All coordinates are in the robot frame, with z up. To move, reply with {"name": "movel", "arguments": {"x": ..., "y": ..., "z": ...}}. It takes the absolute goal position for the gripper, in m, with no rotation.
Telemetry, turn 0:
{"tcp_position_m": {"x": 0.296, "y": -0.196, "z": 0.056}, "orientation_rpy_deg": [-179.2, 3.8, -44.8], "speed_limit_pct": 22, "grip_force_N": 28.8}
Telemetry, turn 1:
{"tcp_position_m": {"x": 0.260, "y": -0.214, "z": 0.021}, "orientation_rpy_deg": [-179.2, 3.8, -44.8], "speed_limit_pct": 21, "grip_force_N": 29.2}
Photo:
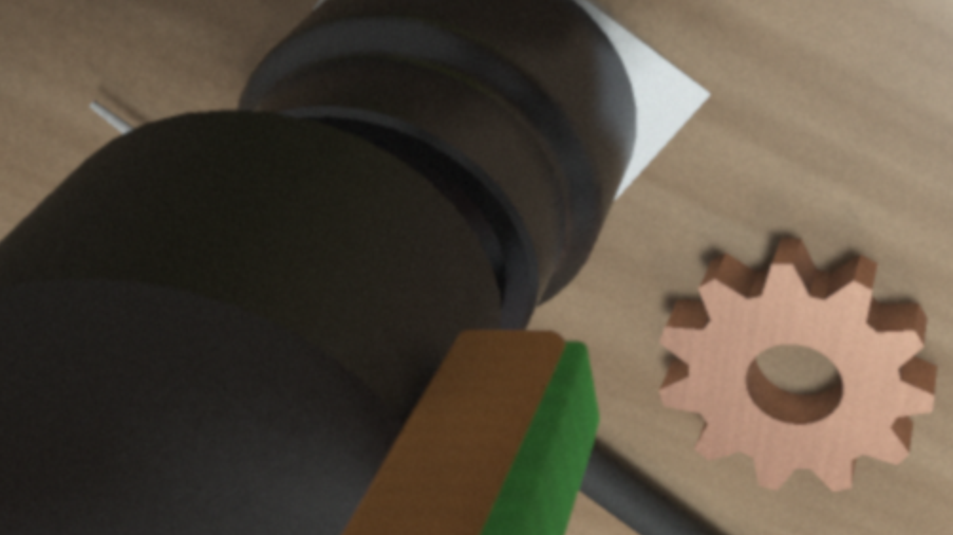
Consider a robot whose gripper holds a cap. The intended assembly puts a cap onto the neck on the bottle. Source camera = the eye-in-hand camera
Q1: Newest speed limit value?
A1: 21%
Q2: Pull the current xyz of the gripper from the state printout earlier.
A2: {"x": 0.260, "y": -0.214, "z": 0.021}
